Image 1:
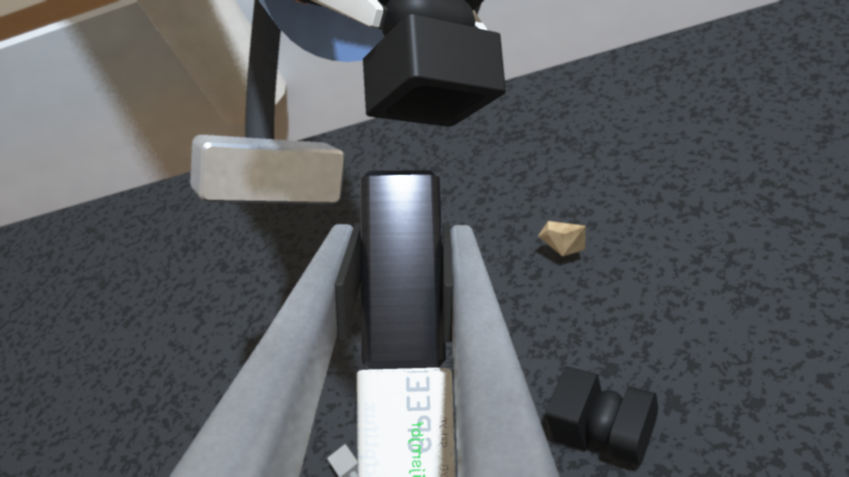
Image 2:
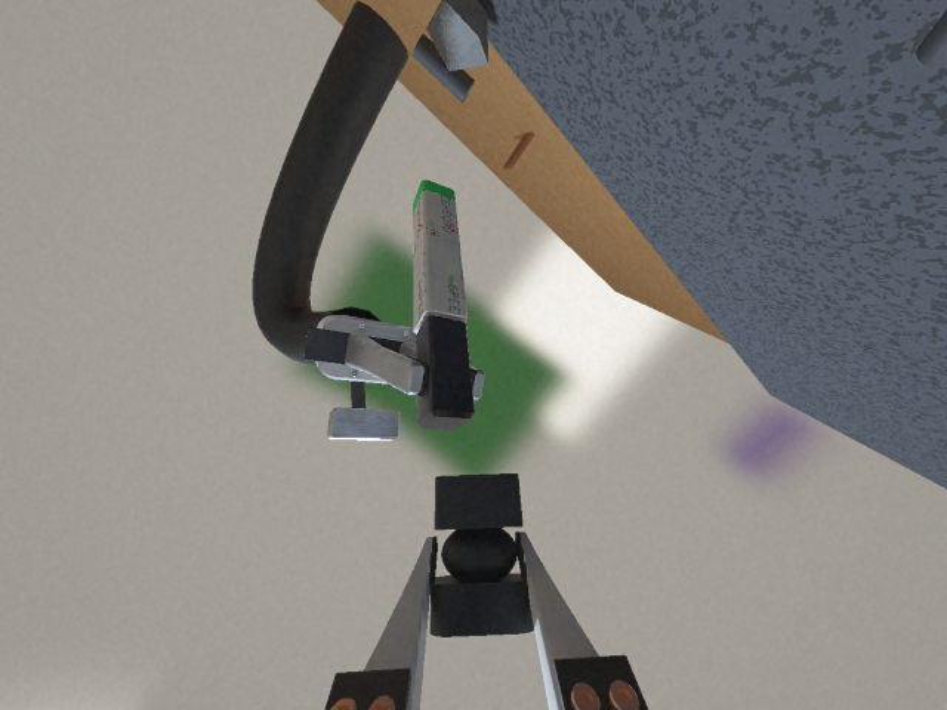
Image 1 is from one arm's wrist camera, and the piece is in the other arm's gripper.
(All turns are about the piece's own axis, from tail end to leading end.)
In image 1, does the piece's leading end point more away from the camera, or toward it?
toward

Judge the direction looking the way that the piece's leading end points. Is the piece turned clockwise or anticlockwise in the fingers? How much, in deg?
0 degrees

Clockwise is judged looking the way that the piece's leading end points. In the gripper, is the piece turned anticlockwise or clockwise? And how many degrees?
0 degrees
